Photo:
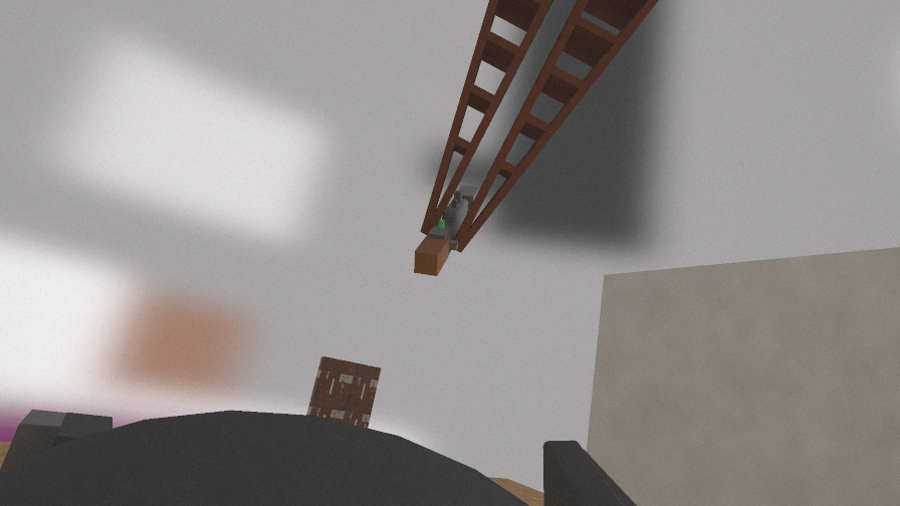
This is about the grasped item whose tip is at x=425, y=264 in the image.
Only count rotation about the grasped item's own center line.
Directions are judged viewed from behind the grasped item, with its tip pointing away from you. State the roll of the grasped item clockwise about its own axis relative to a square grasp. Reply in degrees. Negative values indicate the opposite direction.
22.1
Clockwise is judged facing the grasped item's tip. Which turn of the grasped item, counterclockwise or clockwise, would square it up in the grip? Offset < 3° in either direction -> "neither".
Clockwise
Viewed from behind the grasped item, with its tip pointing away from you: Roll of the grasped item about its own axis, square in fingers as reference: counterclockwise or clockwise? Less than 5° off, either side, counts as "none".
Clockwise
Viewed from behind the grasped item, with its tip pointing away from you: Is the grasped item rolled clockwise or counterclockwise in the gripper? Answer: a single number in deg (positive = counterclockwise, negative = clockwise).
-22.1
